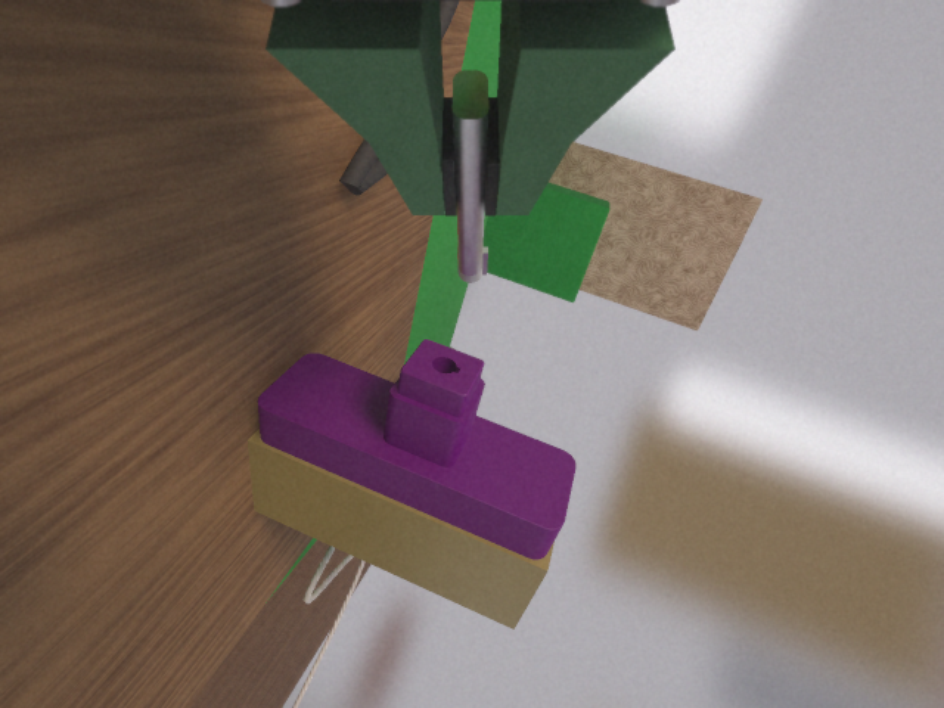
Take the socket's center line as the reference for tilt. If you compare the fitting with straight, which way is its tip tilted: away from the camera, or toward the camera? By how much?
Away from the camera, 32 degrees
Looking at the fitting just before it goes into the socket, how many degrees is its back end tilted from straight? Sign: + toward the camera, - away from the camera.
+32°
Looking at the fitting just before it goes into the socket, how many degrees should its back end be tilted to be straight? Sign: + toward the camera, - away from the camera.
-32°
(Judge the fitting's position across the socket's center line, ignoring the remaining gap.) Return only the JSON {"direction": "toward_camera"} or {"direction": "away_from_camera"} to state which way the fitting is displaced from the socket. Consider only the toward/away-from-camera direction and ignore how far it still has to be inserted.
{"direction": "away_from_camera"}
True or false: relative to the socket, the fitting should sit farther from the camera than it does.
False
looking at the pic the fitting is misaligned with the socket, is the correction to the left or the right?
to the left
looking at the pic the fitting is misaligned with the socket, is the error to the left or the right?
to the right
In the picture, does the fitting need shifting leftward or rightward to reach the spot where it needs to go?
It needs shifting leftward.
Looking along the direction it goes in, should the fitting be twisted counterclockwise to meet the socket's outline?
No.
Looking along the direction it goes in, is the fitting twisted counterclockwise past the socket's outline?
Yes.
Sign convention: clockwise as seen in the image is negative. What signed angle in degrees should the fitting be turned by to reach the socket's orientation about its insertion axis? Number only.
-22
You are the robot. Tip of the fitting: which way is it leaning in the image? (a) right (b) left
a
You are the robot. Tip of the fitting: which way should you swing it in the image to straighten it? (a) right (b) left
b
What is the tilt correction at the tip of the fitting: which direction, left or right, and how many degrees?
Left, 7°
